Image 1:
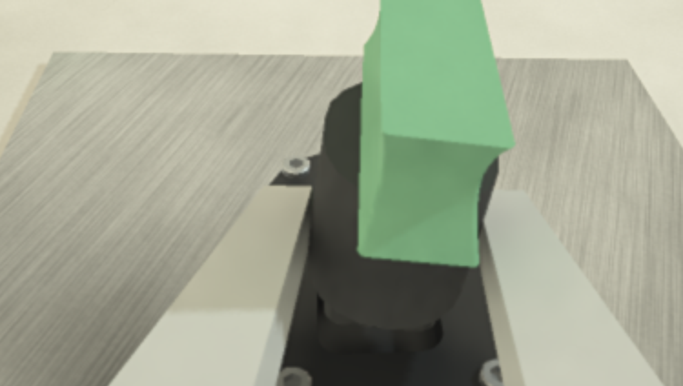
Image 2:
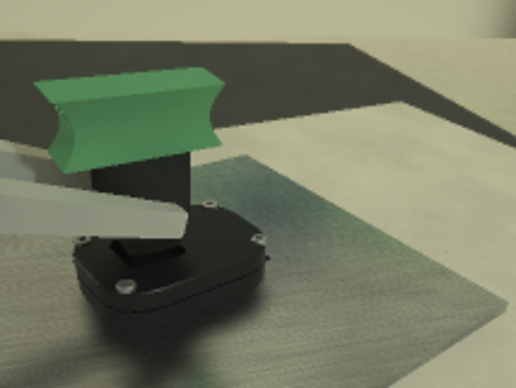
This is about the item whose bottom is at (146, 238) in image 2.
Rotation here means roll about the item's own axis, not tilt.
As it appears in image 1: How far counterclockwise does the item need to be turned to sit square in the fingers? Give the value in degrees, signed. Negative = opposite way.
-2

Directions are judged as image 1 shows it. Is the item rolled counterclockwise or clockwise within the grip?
Counterclockwise
